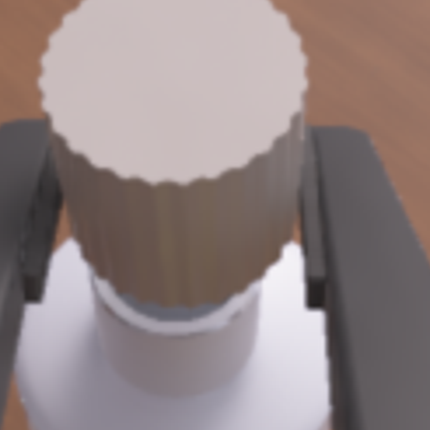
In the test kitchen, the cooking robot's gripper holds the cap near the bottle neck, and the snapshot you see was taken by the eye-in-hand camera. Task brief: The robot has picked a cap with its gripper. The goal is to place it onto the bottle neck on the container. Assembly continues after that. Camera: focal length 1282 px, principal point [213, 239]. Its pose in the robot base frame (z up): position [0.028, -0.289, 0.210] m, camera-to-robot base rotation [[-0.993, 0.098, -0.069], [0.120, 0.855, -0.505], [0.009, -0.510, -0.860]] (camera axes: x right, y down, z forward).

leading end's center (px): [183, 207]
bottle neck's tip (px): [176, 257]
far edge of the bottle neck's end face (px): [174, 186]
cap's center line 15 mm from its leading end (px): [178, 139]
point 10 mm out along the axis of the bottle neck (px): [174, 219]
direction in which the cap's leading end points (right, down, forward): [0.02, 0.51, 0.86]
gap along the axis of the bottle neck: 13.2 mm
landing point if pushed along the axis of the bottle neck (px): [184, 258]
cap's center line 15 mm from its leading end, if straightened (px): [181, 139]
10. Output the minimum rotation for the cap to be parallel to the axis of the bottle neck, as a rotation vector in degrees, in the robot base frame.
[0, -2, 0]
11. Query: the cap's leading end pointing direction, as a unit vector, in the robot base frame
[-0.03, 0.01, -1.00]
